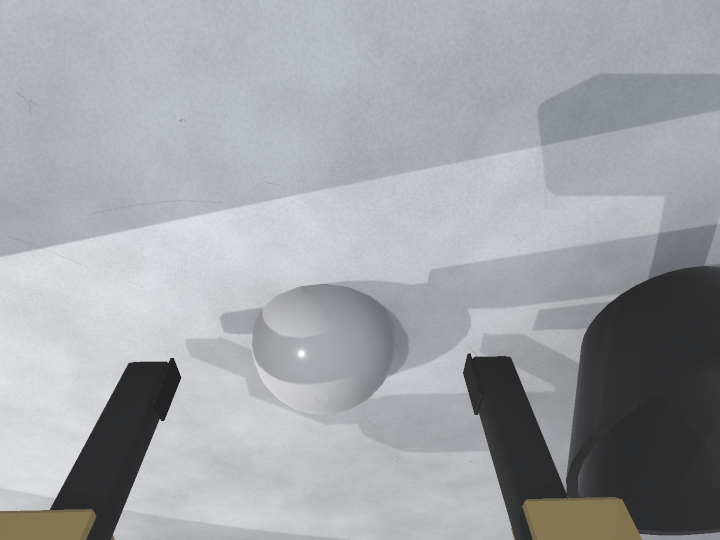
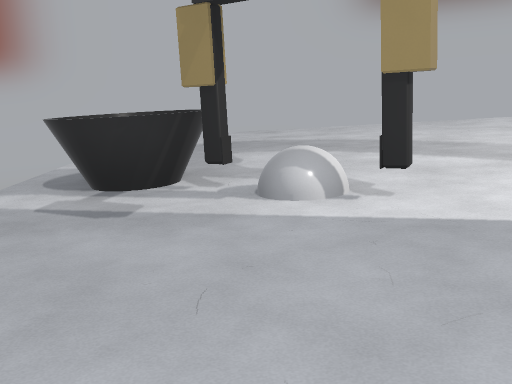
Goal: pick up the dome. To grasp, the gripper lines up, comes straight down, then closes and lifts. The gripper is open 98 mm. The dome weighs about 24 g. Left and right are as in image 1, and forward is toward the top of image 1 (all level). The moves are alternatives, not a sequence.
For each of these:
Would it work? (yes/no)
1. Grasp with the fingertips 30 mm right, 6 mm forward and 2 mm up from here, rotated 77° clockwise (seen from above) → no
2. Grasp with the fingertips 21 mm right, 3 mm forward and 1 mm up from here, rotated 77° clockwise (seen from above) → no
